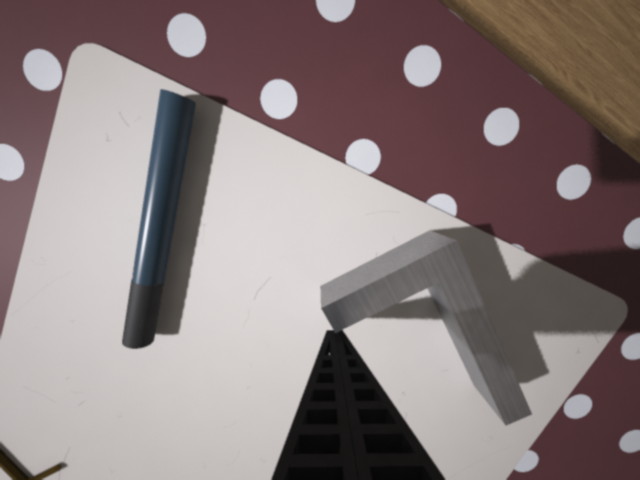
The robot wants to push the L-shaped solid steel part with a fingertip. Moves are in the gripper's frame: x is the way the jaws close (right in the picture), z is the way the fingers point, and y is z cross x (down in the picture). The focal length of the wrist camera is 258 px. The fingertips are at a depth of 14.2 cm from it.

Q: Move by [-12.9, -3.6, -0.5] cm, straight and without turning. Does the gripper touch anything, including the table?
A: No.
